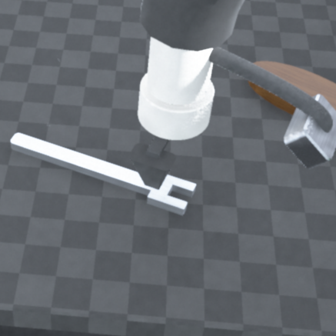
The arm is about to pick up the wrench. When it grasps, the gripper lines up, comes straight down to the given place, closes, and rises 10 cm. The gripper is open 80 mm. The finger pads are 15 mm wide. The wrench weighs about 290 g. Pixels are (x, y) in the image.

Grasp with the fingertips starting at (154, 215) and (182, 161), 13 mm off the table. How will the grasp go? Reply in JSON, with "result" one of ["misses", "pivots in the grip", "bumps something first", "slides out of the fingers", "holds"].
{"result": "misses"}
